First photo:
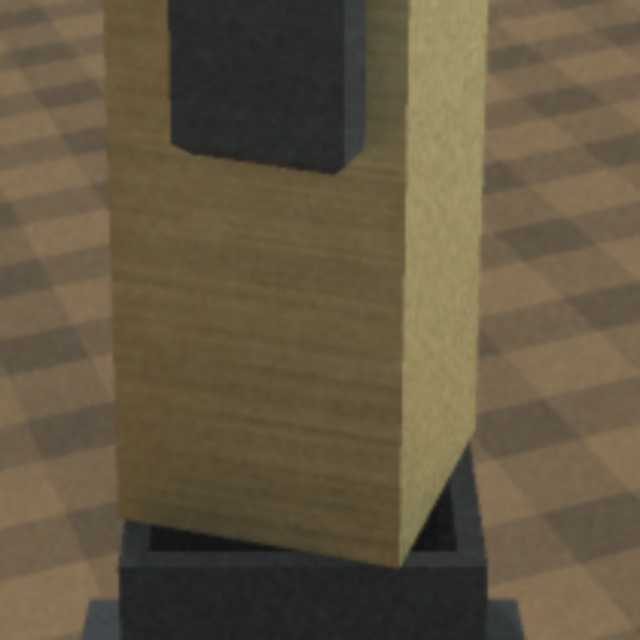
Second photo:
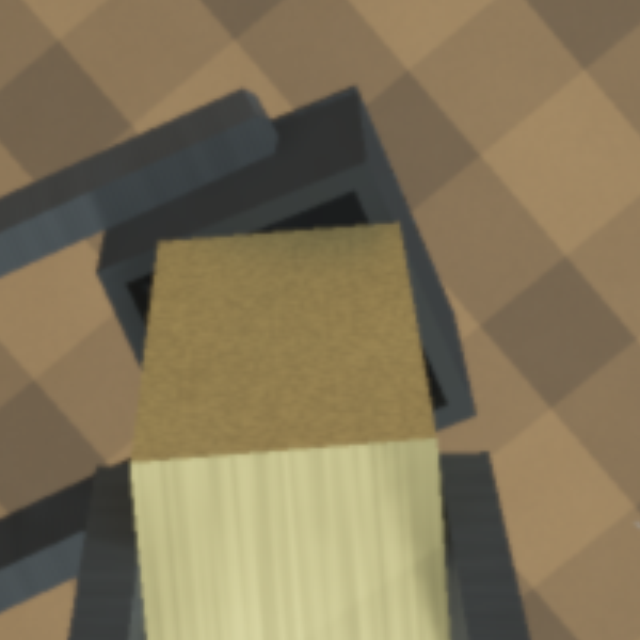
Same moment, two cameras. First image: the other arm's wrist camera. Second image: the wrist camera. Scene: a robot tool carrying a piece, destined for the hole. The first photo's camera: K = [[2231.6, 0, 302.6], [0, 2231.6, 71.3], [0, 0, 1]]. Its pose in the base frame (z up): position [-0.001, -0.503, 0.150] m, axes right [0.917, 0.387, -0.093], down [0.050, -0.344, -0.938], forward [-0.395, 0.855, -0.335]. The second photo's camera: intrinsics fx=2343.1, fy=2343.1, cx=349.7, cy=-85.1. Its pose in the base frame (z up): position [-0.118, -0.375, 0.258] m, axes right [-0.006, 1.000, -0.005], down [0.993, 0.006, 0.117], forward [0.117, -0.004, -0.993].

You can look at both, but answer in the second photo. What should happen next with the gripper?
Roll the piece 18° anticlockwise, as seen from its rear end. Then guide it straight in.

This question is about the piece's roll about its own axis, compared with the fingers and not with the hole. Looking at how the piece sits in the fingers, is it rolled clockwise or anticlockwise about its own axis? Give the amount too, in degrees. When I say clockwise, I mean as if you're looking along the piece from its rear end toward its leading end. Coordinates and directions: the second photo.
3° anticlockwise
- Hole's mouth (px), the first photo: [303, 474]
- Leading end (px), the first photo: [303, 472]
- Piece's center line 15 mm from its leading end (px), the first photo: [303, 274]
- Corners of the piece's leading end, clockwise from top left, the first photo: [220, 389], [474, 429], [399, 568], [118, 518]
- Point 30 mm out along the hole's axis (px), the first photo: [303, 66]
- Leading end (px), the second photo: [288, 345]
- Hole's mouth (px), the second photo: [288, 344]
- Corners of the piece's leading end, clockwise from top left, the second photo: [158, 241], [399, 222], [414, 447], [179, 466]
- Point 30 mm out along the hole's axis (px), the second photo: [292, 508]
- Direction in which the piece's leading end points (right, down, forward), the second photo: [-0.04, -0.20, 0.98]
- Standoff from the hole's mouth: 0 mm
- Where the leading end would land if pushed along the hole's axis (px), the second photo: [288, 344]
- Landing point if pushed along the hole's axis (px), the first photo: [303, 474]
